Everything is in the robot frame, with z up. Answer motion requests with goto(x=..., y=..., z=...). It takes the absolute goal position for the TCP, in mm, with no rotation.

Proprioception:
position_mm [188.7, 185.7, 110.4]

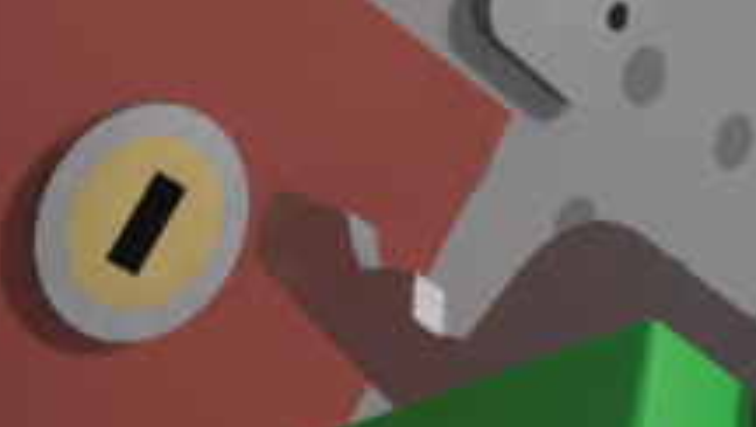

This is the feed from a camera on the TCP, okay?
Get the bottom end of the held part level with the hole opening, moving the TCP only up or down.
goto(x=188.7, y=185.7, z=96.4)
